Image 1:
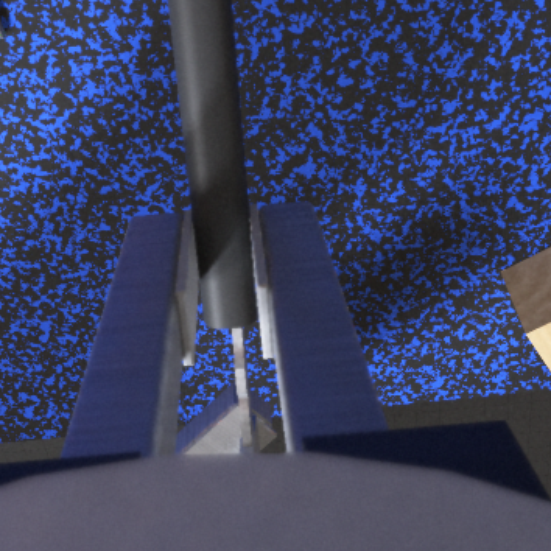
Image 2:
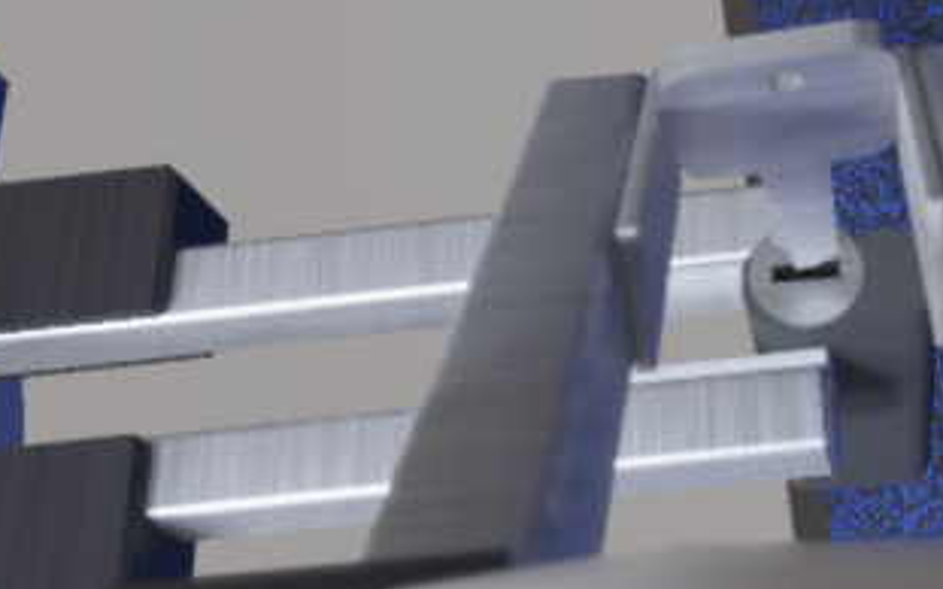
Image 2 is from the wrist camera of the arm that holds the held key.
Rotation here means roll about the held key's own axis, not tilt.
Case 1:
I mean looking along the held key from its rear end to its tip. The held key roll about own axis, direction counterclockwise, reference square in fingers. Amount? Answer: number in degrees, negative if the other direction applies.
4.2
